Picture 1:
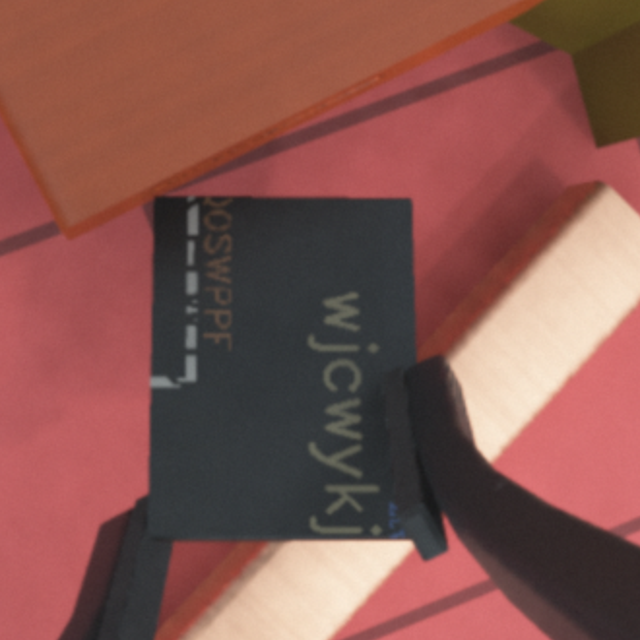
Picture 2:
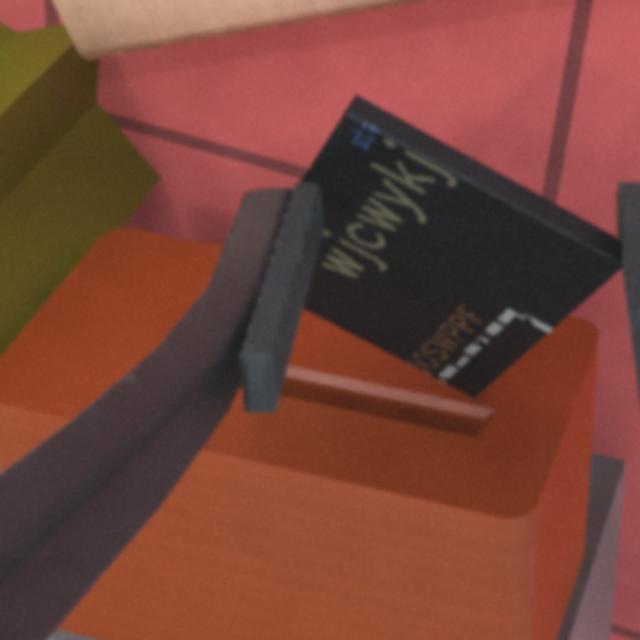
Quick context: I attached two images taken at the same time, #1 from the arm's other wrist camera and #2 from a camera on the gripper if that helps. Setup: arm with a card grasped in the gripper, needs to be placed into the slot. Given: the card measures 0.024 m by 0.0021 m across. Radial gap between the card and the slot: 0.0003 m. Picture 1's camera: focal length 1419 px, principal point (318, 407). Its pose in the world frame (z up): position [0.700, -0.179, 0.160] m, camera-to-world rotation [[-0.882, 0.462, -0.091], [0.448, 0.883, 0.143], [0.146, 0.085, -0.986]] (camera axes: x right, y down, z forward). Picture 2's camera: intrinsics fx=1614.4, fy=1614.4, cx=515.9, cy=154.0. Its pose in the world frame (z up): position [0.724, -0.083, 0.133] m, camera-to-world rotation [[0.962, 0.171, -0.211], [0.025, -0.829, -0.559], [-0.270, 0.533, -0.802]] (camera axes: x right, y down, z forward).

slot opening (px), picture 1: (259, 137)
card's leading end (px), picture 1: (283, 200)
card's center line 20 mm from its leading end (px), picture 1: (284, 407)
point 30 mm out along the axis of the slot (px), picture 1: (403, 427)
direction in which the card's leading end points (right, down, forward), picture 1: [-0.01, -0.97, 0.24]
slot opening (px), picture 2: (353, 395)
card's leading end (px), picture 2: (362, 329)
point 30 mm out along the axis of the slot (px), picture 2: (341, 121)
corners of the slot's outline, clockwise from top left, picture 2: (235, 359), (484, 413), (476, 432), (224, 377)
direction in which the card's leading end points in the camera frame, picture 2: [-0.38, 0.44, 0.81]
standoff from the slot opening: 6 mm
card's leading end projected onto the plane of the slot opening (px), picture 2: (364, 379)
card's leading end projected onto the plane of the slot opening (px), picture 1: (254, 141)
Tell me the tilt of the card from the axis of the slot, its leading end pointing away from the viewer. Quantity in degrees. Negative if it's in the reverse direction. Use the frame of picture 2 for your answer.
+29
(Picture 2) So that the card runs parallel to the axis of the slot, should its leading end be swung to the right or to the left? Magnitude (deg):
18 degrees right
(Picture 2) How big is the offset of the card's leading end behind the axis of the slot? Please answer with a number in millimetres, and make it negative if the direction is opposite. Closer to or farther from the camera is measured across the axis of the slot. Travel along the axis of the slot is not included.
+2
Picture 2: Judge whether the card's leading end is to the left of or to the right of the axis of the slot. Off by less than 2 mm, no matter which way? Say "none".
none
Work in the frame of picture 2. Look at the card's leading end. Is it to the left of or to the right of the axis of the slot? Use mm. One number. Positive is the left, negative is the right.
-1
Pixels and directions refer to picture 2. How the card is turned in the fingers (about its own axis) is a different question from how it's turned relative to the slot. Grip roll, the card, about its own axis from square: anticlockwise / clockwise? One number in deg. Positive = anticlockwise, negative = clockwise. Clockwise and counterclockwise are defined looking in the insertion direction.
-21
